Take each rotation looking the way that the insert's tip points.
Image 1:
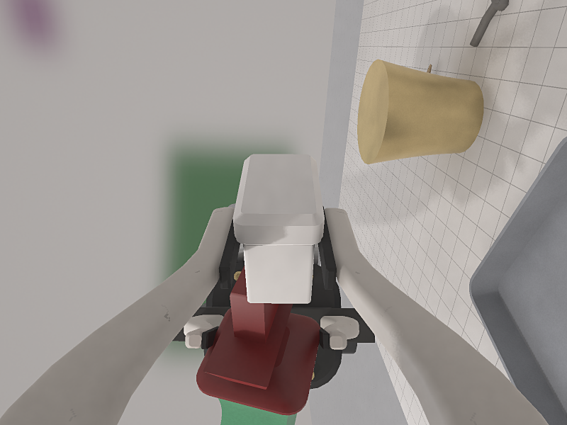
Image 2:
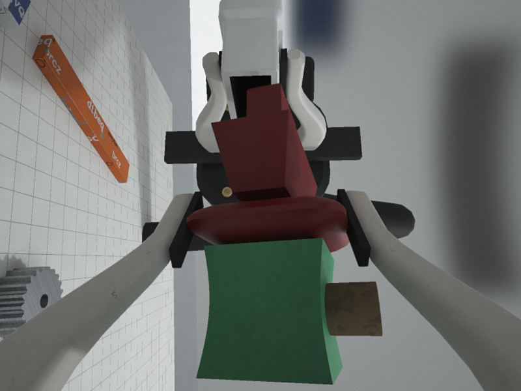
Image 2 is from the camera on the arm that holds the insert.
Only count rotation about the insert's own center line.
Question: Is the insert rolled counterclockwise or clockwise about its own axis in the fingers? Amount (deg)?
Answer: 14 deg counterclockwise

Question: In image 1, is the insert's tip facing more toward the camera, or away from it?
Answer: toward

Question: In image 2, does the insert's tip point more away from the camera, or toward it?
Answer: away

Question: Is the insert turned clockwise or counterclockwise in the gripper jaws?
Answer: counterclockwise
